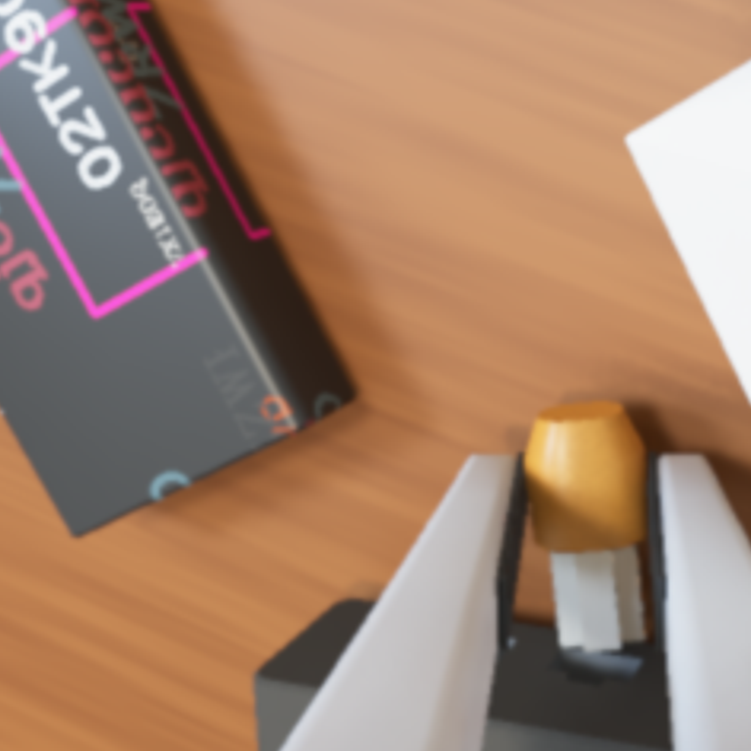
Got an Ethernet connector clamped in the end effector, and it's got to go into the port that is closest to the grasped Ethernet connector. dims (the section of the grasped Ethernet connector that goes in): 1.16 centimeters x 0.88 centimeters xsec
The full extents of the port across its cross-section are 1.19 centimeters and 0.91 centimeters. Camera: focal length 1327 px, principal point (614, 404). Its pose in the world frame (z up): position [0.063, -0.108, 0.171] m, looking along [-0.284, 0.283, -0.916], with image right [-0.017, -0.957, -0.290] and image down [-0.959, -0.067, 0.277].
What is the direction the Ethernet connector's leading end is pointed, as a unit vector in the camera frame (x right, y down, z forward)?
[0.09, 0.96, 0.26]
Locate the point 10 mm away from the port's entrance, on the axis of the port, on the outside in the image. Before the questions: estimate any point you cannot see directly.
(595, 599)
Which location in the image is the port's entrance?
(594, 664)
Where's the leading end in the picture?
(602, 634)
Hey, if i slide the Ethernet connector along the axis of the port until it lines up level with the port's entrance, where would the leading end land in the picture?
(602, 650)
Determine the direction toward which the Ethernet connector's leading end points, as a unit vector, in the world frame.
[-1.00, -0.08, 0.00]
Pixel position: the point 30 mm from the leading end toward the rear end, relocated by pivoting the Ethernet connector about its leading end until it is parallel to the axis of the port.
(606, 433)
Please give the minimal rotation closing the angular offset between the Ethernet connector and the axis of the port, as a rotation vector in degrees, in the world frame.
[0, 0, -7]
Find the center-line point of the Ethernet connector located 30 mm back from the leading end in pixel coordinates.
(581, 432)
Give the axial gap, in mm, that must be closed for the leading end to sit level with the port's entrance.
3 mm
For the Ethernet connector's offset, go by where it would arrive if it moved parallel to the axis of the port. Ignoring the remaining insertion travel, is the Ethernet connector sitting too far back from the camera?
Yes.
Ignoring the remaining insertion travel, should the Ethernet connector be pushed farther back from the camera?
No.
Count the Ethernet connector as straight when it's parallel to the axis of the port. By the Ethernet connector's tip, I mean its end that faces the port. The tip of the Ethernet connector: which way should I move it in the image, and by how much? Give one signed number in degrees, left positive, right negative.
6°
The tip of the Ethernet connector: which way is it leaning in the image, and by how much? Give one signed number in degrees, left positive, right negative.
-6°
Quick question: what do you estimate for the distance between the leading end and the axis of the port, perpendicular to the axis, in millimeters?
4 mm
